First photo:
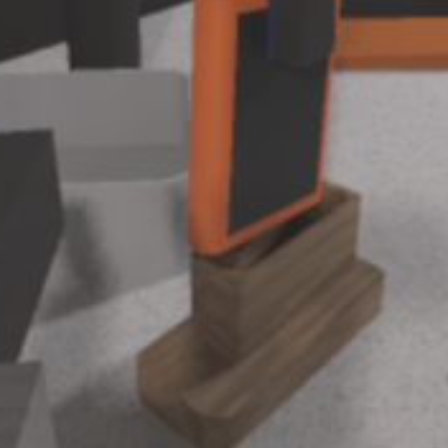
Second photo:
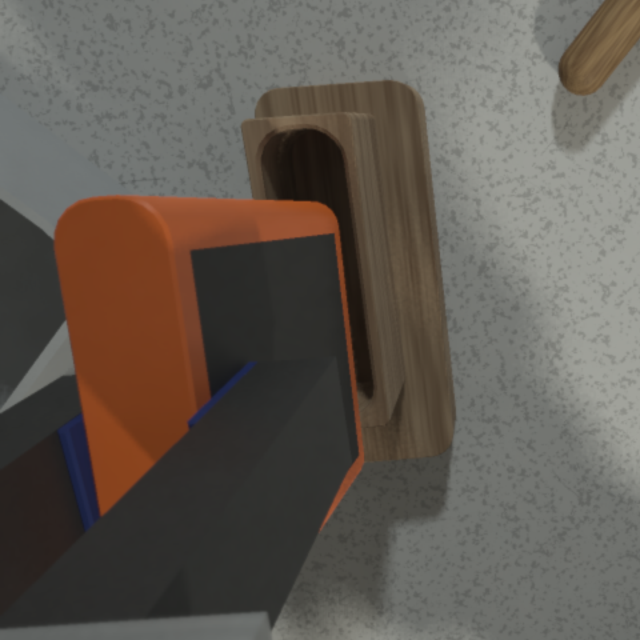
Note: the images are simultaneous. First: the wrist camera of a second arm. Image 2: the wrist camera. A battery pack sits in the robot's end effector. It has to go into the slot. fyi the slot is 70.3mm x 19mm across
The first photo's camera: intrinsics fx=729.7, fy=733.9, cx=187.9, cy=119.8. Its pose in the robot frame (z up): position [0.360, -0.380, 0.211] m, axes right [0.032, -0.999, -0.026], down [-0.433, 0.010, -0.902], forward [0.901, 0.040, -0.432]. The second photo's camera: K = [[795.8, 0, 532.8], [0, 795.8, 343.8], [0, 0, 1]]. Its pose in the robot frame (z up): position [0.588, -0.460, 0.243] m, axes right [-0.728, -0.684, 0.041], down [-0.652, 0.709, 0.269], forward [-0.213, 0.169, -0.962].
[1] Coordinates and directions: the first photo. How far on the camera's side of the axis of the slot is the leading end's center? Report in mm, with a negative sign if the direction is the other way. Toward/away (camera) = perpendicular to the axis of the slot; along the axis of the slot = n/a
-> 10.9
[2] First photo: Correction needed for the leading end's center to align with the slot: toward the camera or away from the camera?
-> away
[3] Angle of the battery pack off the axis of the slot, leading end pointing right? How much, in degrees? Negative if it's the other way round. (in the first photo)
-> -2
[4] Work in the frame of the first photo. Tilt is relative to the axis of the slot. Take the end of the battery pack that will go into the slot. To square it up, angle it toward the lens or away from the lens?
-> Away from the lens
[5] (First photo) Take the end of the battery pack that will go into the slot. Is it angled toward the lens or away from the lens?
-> Toward the lens
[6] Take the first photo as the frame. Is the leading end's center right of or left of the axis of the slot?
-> left
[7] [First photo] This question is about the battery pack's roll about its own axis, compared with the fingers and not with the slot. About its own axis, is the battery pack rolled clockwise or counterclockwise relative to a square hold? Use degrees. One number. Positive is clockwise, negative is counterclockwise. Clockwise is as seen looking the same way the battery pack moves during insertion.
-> 0
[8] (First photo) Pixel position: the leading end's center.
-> [258, 219]
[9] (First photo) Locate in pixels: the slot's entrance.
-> [280, 221]
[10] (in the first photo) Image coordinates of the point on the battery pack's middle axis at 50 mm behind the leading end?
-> [266, 87]
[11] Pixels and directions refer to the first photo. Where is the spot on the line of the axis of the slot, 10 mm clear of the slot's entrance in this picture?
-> [281, 199]
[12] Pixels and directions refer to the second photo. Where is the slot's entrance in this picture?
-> [318, 281]
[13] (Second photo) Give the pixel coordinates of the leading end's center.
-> [320, 345]
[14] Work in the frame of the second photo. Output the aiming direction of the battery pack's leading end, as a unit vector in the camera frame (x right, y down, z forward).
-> [0.00, -0.17, 0.99]
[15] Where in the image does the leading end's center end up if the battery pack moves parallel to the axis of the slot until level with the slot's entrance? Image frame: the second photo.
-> [327, 336]
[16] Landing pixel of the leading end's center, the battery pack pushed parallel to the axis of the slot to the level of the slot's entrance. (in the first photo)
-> [257, 237]
